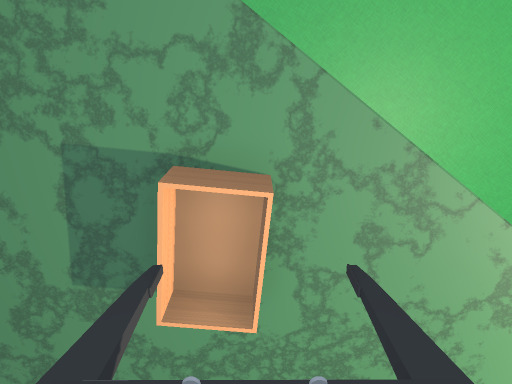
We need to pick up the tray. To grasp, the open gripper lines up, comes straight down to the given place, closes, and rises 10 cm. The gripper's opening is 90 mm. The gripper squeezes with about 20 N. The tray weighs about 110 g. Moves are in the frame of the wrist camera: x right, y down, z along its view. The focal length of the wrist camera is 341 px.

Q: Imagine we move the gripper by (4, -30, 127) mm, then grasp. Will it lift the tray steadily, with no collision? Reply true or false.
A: true

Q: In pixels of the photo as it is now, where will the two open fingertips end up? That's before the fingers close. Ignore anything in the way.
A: (208, 201) and (312, 201)

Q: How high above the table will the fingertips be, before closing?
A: 31 mm
